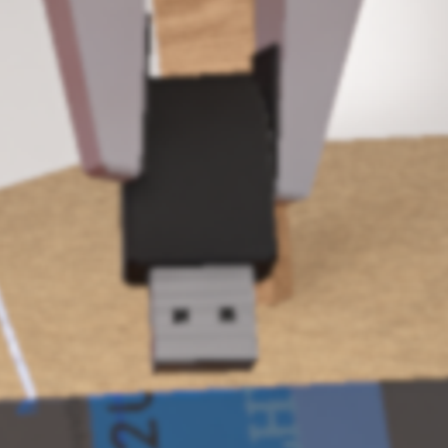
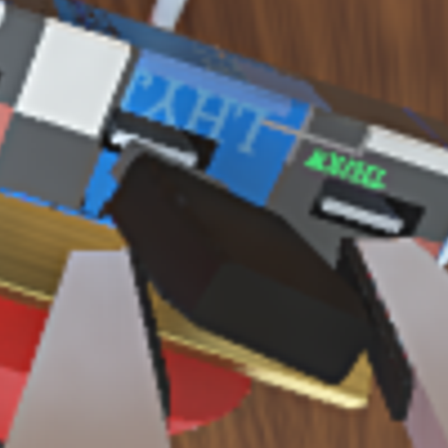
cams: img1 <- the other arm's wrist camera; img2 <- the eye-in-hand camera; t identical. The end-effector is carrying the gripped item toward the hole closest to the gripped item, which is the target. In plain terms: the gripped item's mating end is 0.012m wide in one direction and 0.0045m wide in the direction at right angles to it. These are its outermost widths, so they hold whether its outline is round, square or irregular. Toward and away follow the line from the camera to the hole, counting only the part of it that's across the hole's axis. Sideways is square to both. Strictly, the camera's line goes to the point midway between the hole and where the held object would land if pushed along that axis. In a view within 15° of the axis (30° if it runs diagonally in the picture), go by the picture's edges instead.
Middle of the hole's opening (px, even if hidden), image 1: (197, 411)
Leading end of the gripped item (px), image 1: (204, 367)
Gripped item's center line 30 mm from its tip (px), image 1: (191, 143)
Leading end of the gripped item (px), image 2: (166, 177)
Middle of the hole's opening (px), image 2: (159, 144)
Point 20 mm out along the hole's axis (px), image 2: (190, 212)
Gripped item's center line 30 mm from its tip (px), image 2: (253, 287)
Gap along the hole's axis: 5 mm
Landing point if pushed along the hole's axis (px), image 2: (159, 162)
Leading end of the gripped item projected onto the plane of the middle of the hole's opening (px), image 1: (208, 407)

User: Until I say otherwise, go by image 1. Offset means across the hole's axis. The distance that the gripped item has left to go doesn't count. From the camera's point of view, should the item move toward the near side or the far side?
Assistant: Toward the far side.

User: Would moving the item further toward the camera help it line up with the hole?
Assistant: No

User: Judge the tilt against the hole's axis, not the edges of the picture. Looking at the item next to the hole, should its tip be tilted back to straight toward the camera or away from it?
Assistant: Its tip should be tilted back away from the camera.

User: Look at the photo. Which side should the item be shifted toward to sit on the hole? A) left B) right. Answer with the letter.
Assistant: A

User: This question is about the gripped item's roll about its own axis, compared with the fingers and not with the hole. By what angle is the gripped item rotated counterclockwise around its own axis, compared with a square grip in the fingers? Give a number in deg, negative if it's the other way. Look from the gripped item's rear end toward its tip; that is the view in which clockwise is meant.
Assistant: -29

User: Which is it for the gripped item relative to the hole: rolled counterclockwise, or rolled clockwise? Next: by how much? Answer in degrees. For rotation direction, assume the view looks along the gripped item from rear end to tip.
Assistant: Clockwise, 8°

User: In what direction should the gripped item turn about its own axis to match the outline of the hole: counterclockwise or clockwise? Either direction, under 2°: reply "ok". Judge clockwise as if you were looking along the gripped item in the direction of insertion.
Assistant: Counterclockwise

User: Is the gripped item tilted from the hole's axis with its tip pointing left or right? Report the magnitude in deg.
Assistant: Left, 3°

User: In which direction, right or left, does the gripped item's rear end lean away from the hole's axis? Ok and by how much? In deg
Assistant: Right, 3°
